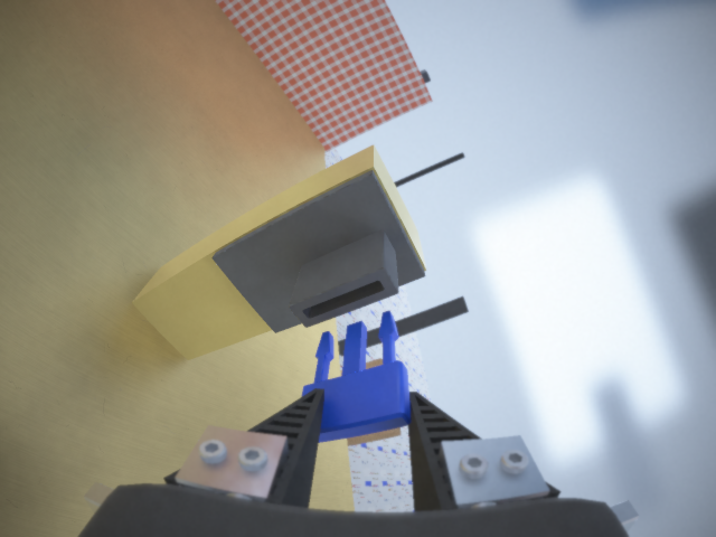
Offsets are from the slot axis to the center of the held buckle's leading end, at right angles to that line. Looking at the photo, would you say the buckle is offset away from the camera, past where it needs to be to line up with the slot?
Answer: Yes

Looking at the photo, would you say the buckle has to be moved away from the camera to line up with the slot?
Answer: No

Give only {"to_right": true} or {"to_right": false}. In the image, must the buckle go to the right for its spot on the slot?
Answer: {"to_right": false}

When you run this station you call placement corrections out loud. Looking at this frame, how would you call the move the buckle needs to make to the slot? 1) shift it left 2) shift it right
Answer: 1

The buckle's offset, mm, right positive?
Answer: 6.5 mm

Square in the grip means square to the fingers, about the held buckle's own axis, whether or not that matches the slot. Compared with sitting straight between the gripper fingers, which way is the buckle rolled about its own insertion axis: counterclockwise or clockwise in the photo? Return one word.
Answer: counterclockwise
